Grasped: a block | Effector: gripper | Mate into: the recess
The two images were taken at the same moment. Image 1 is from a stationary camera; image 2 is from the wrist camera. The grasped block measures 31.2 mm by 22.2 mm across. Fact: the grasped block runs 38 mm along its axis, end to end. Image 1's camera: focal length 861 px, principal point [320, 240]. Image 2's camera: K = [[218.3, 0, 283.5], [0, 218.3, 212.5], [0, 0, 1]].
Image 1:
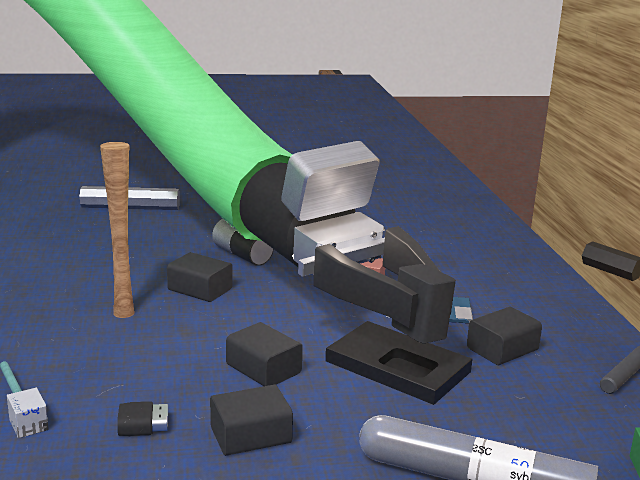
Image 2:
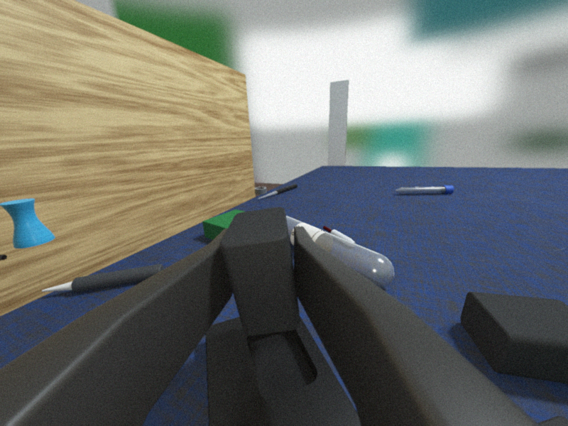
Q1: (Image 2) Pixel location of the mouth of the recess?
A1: [279, 353]
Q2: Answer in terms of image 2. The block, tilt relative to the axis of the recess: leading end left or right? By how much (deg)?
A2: right, 6°
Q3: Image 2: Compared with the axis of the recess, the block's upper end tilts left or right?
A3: left
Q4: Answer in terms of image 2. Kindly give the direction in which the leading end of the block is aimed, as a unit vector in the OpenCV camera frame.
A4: [0.14, 0.93, 0.35]
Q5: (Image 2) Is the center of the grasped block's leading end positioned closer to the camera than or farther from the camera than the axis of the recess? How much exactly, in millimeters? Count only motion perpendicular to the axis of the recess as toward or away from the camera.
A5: farther, 4.9 mm
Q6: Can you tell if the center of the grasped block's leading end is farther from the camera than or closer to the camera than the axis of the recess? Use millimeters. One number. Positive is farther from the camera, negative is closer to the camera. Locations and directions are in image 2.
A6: 4.9
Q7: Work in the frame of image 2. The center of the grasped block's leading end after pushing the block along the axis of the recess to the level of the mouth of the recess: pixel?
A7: [275, 344]
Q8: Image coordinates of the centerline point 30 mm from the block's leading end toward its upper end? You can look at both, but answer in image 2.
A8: [260, 242]
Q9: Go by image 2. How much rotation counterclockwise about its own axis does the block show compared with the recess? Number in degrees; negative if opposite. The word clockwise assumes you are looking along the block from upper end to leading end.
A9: -19
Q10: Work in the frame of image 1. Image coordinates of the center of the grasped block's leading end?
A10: [418, 331]
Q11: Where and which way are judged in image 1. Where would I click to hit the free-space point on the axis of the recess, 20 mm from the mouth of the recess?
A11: [410, 334]
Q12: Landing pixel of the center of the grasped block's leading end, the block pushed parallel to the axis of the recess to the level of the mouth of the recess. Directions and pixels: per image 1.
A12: [415, 365]
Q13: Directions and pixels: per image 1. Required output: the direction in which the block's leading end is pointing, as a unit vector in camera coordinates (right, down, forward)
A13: [-0.10, 0.95, 0.30]
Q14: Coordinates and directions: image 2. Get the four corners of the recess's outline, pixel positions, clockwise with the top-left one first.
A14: [245, 333], [290, 318], [321, 378], [262, 404]
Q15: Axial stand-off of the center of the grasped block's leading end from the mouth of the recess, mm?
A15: 23.7 mm
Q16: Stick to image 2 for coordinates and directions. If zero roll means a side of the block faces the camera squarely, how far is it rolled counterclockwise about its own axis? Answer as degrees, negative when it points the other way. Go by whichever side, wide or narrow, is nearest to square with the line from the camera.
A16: -10
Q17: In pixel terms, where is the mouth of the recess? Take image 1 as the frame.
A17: [408, 362]
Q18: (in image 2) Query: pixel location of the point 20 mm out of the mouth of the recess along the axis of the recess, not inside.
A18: [276, 318]
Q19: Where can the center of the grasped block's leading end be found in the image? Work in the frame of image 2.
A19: [272, 303]
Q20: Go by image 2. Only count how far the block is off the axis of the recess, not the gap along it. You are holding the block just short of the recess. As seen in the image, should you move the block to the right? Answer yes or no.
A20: Yes
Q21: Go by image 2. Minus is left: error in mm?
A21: -1.4 mm
